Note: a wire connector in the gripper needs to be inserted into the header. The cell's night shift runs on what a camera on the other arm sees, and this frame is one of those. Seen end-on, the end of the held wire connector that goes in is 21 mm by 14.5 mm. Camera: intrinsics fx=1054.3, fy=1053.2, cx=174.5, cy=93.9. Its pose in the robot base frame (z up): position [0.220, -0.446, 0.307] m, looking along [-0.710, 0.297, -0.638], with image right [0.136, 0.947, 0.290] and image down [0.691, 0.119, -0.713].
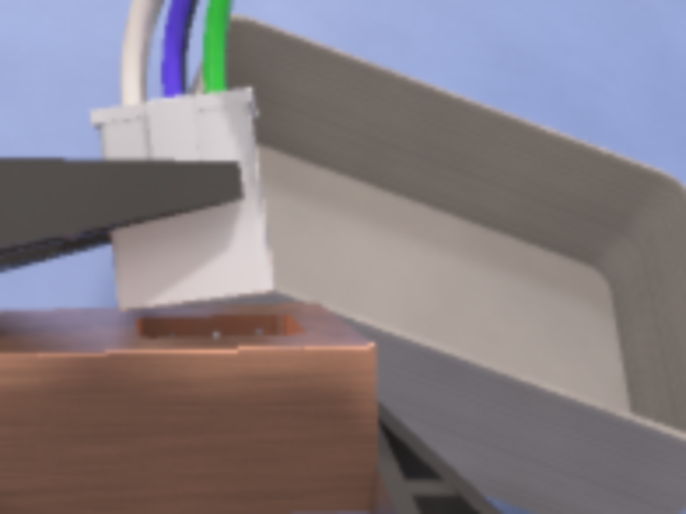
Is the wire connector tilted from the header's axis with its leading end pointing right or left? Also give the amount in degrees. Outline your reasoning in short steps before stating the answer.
Leading end at (200, 301)
20 mm back along its center line: (182, 160)
If it were straight, that would be at (198, 158)
The difference has a component of 16.3 px left
At about 7.05 px/mm, that's 16.3 / 7.05 = 2.3 mm
Its rear end leans asin(2.3 / 20) = 7° that way, so its leading end points right
Final answer: right, 7°

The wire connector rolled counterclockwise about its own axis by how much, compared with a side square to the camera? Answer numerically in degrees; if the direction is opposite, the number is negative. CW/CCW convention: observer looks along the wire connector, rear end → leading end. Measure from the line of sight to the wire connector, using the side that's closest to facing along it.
-5

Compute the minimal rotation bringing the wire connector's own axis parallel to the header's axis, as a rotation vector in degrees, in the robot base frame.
[-3, 11, -1]

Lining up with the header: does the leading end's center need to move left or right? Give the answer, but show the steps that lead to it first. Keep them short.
Leading end at (200, 301), header at (218, 325)
Gap along the axis ≈ 2.3 mm
Pushed straight in, it lands at (200, 318)
Its miss has a component of 17.7 px left
Scale that way ≈ 7.31 px/mm
Offset = 17.7 / 7.31 = 2.4 mm
Final answer: right

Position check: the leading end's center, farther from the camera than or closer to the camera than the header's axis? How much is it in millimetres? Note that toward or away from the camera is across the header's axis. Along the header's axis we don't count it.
Can't tell exactly from this view: somewhere between 3.0 mm farther and 14.0 mm farther. A closer look or another angle would help.

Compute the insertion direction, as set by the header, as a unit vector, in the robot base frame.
[0.72, 0.12, -0.69]

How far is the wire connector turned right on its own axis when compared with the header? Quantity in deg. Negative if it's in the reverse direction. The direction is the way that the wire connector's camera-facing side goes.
-11

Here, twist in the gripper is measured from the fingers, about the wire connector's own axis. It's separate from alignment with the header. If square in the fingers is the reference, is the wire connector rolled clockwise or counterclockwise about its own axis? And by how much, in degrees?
clockwise, 5°

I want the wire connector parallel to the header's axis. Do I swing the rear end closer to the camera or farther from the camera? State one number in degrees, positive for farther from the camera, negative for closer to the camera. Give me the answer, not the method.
-9

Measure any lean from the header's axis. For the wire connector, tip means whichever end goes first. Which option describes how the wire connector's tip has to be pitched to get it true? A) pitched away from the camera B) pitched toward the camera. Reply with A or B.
A

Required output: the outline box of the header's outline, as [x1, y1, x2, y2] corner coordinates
[135, 313, 309, 338]

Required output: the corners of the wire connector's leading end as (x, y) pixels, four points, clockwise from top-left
(117, 311), (134, 309), (276, 292), (273, 292)

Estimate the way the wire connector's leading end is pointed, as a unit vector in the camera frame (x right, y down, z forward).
[0.12, 0.97, -0.19]

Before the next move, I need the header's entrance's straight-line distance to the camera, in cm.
14.5 cm
